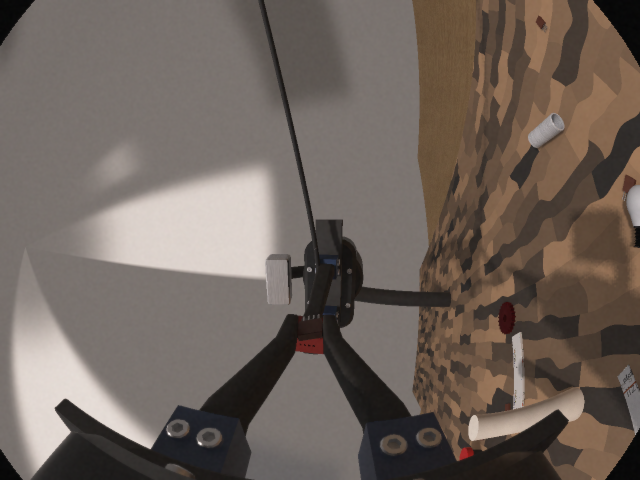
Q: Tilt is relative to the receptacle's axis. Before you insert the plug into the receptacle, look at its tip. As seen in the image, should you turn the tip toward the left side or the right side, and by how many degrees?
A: The right side, 9.3 degrees
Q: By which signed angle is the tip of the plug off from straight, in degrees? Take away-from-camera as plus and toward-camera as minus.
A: +3.3°
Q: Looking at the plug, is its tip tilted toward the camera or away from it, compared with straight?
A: away
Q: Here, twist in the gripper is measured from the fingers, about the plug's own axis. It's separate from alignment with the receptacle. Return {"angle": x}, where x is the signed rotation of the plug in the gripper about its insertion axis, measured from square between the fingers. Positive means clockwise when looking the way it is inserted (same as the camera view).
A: {"angle": -11.5}
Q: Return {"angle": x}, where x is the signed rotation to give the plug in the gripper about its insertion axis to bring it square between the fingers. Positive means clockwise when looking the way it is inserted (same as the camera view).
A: {"angle": 11.5}
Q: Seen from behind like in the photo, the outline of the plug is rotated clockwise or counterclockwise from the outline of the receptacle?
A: counterclockwise
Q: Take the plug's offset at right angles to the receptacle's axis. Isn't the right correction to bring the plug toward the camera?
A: No
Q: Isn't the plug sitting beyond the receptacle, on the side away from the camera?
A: No
